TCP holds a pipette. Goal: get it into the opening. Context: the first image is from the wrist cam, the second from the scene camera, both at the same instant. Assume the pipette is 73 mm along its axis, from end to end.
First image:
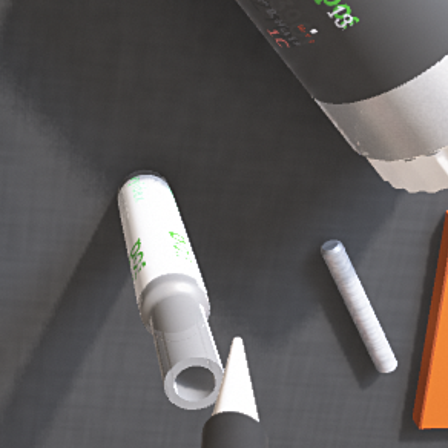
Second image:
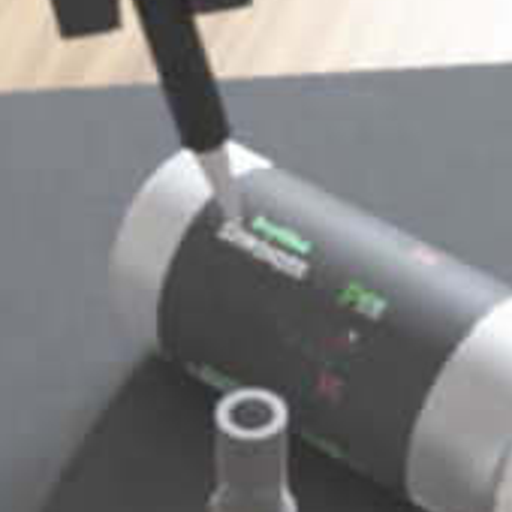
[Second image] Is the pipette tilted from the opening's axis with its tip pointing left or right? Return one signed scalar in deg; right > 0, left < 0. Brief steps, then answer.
Tip at [237, 228]
50 mm back along its center line: [167, 20]
If it were straight, that would be at [236, 3]
The difference has a component of 68.8 px left
At about 5.79 px/mm, that's 68.8 / 5.79 = 11.9 mm
Its back end leans asin(11.9 / 50) = 14° that way, so its tip points right
Final answer: 14

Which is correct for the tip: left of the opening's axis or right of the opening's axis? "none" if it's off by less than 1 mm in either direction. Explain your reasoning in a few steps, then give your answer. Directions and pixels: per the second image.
Tip at [237, 228], opening at [251, 413]
Gap along the axis ≈ 22.9 mm
Pushed straight in, it lands at [238, 318]
Its miss has a component of 12.6 px left
Scale that way ≈ 5.17 px/mm
Offset = 12.6 / 5.17 = 2.4 mm
Final answer: left

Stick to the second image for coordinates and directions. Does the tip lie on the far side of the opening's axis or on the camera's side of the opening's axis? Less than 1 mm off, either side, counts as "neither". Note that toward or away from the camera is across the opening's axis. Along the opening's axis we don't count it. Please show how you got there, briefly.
The second image: tip at [237, 228], opening at [251, 413]
The first image: tip at [237, 341], opening at [194, 383]
Let g be the gap along the axis, d the offset away from the second image's camera, and s the offset to the right in the second image
s ≈ -2.4 mm
In the second image it looks 35.1 mm out along the axis: 0.71 g + 0.7 d = 35.1
In the first image it looks -5.0 mm out along the axis: 0.64 g - 0.7 d + 0.33 s = -5.0
Solving: g = 22.9 mm, d = 26.9 mm
Final answer: far side

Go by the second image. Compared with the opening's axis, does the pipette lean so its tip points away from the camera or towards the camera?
away
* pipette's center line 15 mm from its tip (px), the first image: [235, 398]
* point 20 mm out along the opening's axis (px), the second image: [251, 335]
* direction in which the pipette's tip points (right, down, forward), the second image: [0.28, 0.59, 0.75]
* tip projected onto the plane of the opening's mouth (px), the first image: [211, 271]
